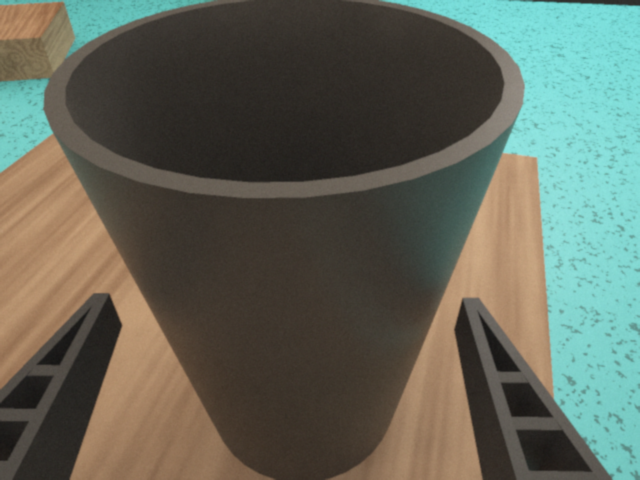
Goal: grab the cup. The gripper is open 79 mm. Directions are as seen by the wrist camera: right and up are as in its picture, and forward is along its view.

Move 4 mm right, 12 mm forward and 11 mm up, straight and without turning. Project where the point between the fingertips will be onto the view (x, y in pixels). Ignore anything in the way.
[303, 262]

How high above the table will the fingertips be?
63 mm

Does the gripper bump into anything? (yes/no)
yes
